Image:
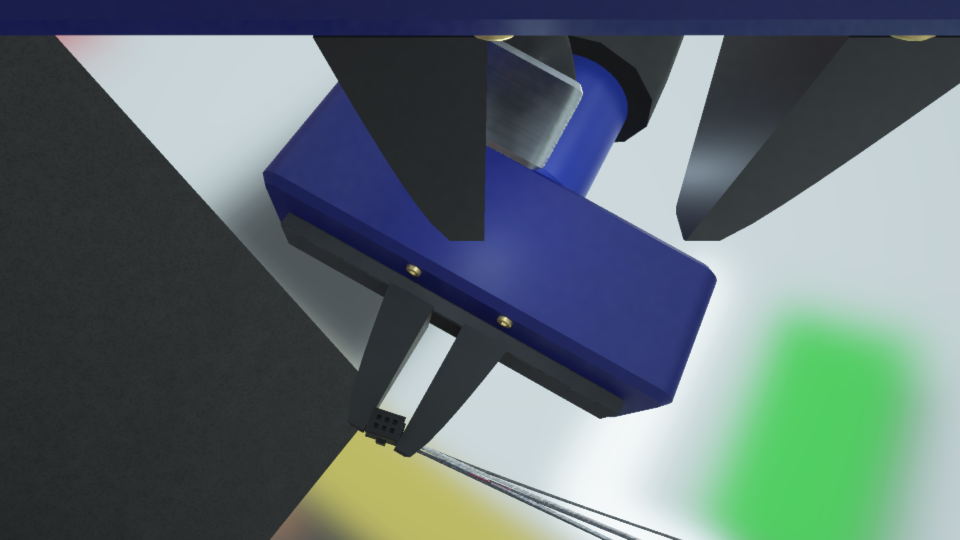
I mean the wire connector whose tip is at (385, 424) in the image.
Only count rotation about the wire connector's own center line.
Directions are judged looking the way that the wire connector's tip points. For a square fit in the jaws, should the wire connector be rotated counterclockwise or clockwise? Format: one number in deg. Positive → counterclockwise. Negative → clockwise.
11
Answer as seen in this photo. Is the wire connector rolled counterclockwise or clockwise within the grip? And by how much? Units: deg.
Counterclockwise, 11°
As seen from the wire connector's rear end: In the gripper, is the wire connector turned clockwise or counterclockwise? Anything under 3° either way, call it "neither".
Clockwise
